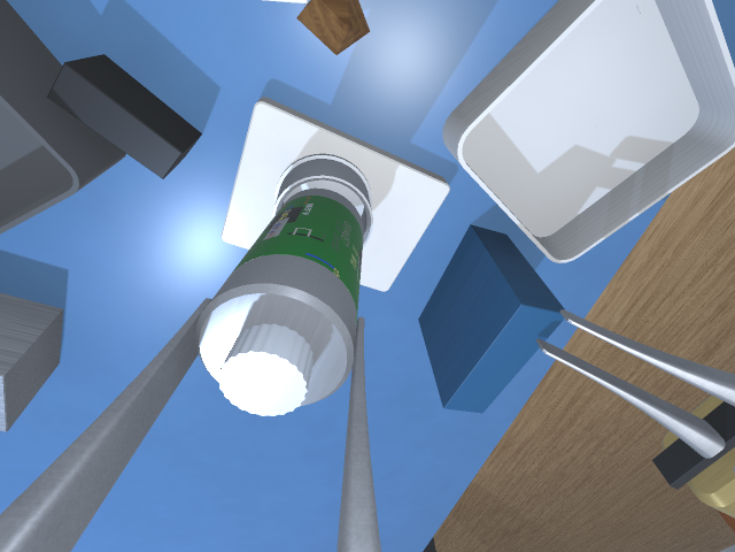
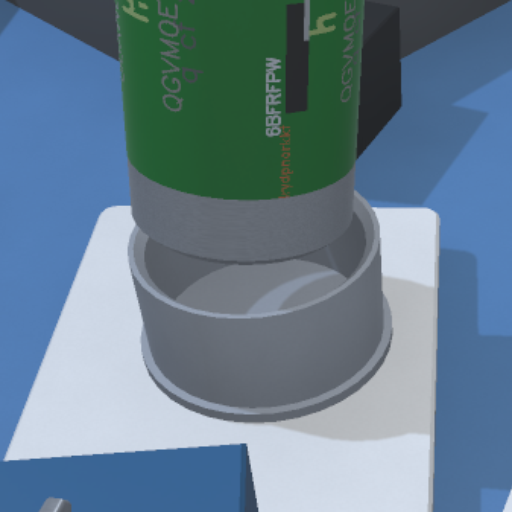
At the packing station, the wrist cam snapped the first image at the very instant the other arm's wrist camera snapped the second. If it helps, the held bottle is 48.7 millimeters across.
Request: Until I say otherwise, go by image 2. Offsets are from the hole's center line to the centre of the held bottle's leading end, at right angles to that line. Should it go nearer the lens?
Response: Yes
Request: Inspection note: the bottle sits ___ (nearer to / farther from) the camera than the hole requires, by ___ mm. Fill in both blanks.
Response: Farther from, 1.4 mm
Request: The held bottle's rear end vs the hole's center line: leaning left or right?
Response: right
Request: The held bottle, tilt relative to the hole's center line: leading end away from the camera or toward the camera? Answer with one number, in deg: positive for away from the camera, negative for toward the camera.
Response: -7.6
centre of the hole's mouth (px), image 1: (323, 223)
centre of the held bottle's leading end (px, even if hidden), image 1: (320, 230)
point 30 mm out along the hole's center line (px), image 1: (322, 252)
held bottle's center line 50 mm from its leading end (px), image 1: (305, 272)
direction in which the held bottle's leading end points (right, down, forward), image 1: [0.02, -0.48, 0.88]
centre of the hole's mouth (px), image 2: (254, 236)
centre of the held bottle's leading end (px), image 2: (243, 215)
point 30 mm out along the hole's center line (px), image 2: (237, 117)
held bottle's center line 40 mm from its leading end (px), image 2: (241, 35)
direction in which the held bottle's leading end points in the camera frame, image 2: [-0.08, 0.80, 0.59]
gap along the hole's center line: 5.0 mm
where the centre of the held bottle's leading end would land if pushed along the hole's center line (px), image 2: (246, 233)
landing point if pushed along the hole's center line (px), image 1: (320, 226)
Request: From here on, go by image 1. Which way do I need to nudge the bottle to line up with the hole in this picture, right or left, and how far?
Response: Right, 1.6 mm
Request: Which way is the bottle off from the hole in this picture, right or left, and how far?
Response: Left, 1.6 mm
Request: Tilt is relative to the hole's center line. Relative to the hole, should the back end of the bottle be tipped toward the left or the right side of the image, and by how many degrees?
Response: Toward the right side, 6.7 degrees
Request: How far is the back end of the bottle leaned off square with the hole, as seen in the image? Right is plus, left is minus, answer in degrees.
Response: -6.7°
